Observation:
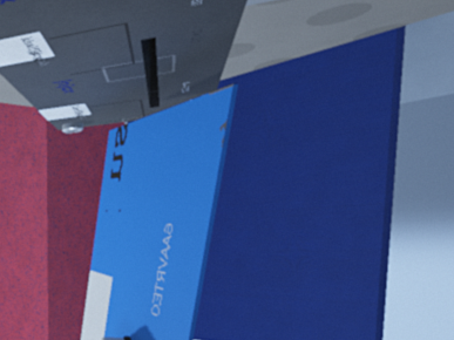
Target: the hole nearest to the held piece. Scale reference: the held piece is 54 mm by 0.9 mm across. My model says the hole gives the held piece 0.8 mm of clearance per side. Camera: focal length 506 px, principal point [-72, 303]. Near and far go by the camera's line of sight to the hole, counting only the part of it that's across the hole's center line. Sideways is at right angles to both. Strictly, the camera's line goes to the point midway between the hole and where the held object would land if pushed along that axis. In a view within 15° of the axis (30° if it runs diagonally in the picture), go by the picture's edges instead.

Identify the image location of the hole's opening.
[152, 80]

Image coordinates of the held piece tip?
[159, 112]

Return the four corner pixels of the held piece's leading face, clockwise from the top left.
[111, 129], [228, 84], [233, 85], [114, 129]

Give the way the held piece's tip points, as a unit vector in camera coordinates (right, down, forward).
[0.08, -0.98, -0.18]

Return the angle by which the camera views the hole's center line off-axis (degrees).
75.0 degrees

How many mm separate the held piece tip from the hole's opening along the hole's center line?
7.6 mm

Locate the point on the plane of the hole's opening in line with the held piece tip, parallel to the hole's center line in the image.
[159, 77]

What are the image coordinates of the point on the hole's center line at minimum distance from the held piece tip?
[151, 114]

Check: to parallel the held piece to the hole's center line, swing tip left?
yes

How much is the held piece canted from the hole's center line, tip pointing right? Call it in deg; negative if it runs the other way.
7.4

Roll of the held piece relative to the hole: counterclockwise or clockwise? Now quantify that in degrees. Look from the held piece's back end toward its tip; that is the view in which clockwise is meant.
clockwise, 28.5 degrees

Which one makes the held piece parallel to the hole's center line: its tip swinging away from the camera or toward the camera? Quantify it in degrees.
away, 0.5 degrees

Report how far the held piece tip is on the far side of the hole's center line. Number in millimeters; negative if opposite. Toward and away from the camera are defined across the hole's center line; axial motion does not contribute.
-1.3

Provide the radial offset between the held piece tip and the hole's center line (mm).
2.1 mm
